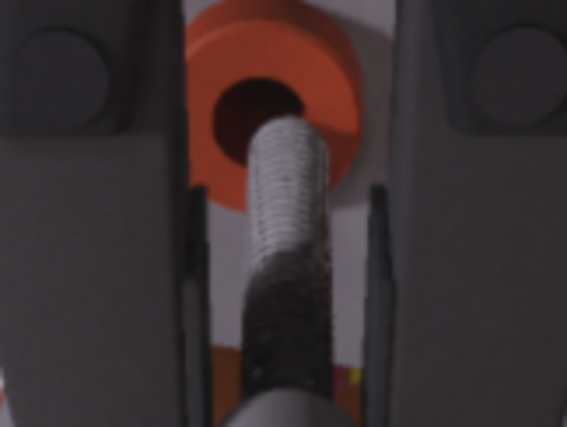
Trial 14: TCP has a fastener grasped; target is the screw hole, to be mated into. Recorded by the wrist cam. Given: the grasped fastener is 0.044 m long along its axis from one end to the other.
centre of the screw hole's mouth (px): (260, 124)
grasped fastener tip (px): (288, 154)
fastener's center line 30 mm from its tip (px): (287, 379)
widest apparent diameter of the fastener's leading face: 78 px
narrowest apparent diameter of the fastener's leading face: 74 px
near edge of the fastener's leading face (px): (292, 116)
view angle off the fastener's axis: 25.9°
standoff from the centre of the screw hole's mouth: 0 mm
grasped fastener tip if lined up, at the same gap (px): (259, 126)
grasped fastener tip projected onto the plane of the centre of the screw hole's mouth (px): (288, 152)

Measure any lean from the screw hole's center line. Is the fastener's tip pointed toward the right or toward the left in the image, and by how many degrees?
Toward the left, 2.1°

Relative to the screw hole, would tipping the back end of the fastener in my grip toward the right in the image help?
No

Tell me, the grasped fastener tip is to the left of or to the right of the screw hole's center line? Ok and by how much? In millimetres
right, 2 mm

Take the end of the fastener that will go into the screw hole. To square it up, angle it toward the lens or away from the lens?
Toward the lens

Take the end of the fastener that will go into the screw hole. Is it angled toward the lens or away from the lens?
Away from the lens

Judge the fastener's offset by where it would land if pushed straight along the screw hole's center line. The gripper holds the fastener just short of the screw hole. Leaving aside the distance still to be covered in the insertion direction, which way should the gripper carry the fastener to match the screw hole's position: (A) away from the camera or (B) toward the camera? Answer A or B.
B
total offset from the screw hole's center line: 3 mm
